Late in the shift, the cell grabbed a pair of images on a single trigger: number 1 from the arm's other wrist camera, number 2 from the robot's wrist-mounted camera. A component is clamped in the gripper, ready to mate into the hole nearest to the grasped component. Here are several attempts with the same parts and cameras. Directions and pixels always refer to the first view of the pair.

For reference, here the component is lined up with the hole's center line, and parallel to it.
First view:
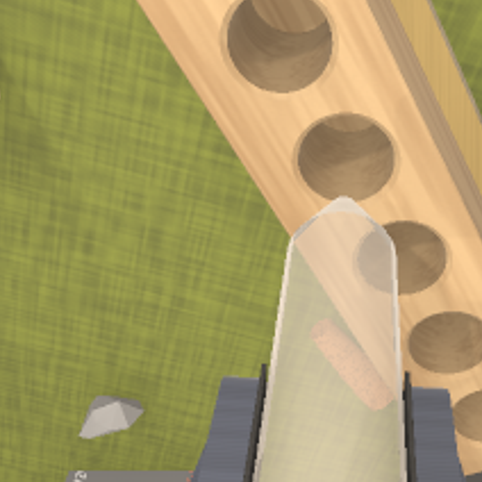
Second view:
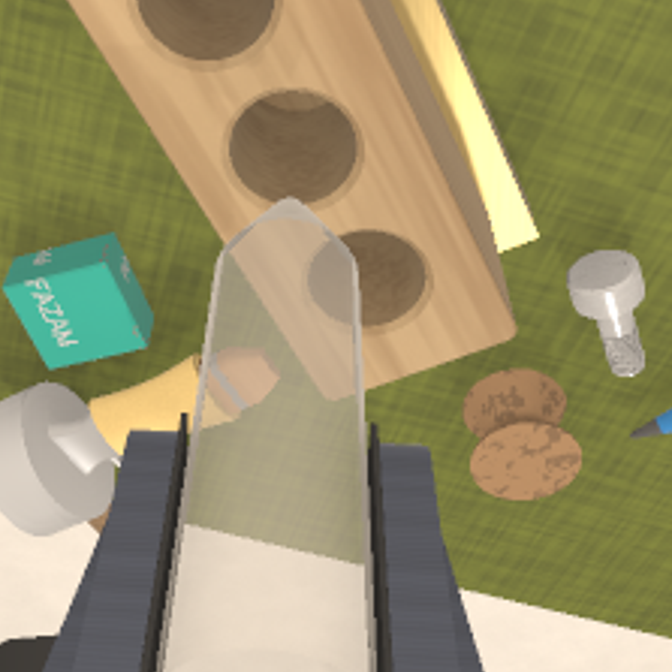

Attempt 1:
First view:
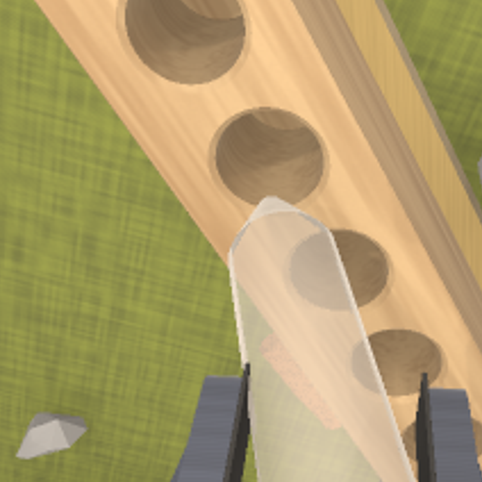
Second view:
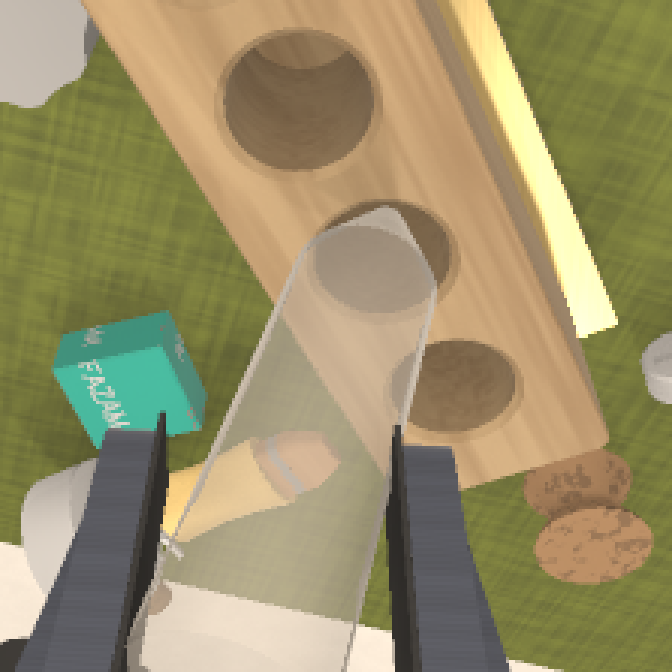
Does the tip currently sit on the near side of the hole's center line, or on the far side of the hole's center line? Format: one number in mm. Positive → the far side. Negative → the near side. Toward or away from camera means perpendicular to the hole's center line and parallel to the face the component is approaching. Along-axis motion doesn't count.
8
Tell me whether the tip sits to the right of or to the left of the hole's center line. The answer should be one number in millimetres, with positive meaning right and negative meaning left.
2
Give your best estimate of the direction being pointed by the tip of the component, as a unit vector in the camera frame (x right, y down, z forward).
[-0.16, -0.61, 0.78]

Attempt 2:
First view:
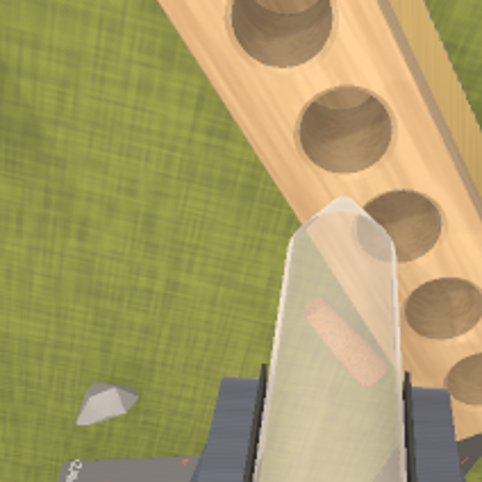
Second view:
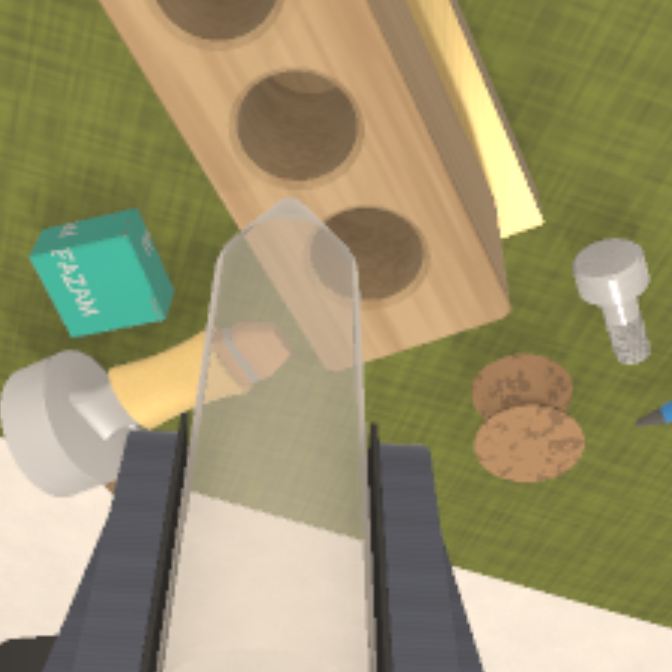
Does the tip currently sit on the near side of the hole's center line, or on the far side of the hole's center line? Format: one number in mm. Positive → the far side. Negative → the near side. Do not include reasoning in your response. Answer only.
1
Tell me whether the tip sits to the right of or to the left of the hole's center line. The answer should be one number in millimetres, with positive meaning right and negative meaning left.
-1
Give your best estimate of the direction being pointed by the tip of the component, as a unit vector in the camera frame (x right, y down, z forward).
[0.07, -0.61, 0.79]

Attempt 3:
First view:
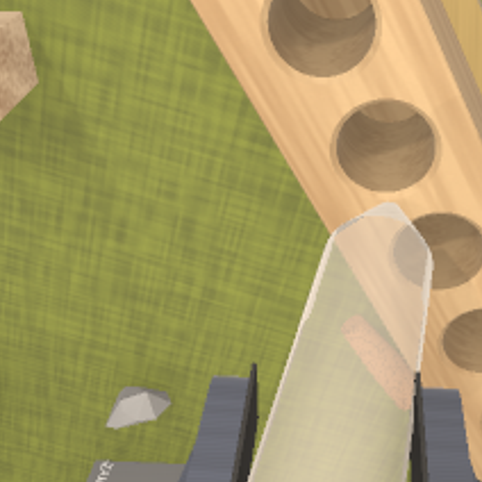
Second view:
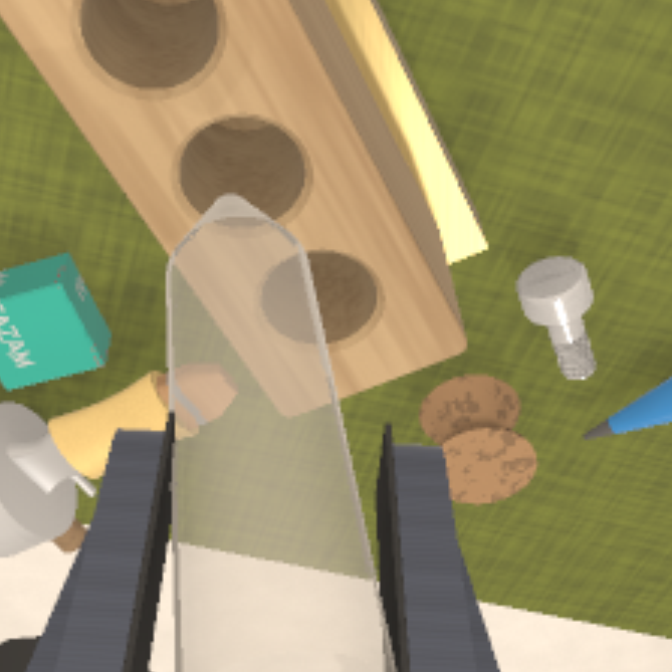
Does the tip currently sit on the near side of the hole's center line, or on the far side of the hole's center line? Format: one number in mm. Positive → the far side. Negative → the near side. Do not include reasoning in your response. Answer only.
4
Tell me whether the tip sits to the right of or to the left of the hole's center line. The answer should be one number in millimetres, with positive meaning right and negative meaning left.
1
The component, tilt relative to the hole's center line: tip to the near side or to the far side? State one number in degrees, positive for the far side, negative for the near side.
0
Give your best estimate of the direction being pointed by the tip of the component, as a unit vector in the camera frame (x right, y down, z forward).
[0.20, -0.59, 0.78]

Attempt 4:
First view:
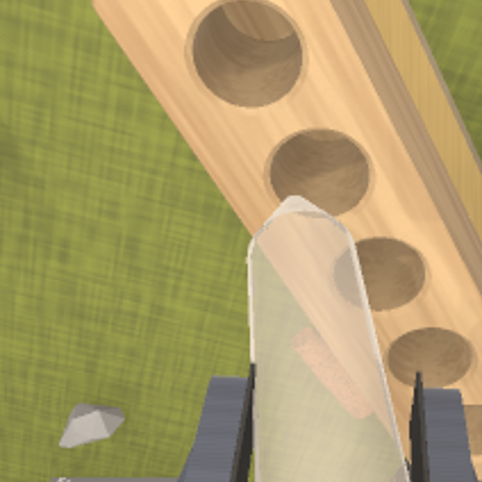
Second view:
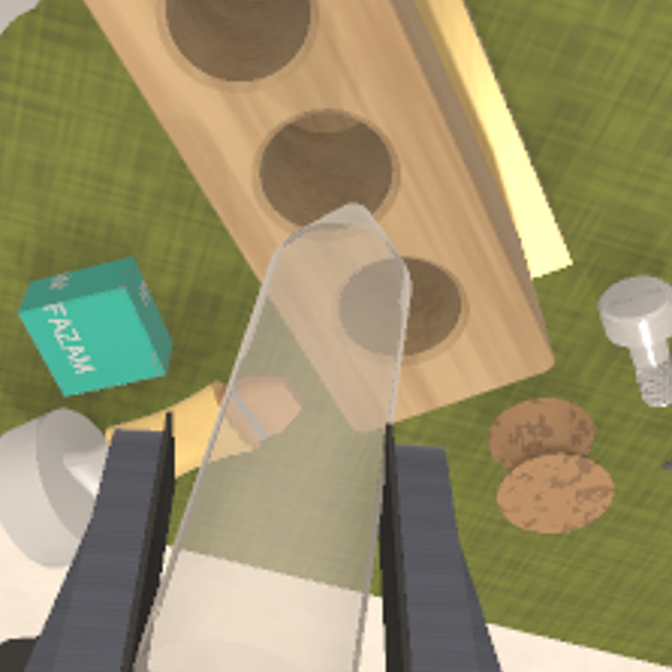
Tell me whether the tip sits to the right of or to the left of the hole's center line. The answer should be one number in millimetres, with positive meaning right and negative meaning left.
-4
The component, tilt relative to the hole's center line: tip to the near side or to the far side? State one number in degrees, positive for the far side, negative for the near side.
2
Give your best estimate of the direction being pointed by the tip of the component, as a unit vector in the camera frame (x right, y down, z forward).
[-0.08, -0.61, 0.79]

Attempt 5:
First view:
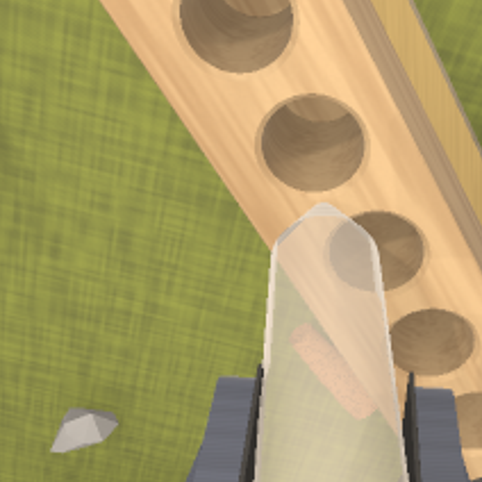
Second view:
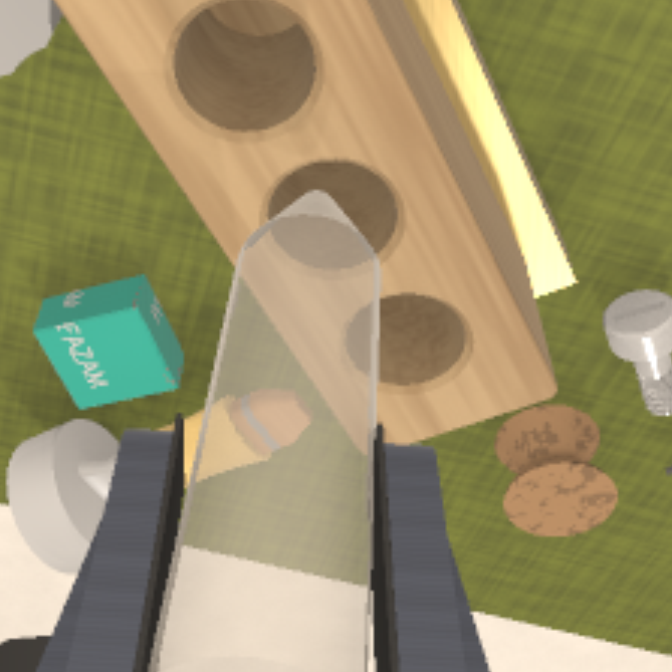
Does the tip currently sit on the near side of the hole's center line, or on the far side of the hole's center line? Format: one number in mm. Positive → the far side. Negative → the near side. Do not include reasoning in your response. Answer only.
9
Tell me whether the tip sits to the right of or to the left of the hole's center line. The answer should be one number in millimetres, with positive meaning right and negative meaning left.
3
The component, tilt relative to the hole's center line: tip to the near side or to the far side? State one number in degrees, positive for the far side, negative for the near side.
1
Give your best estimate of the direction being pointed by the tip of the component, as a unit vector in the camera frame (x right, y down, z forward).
[0.00, -0.59, 0.81]
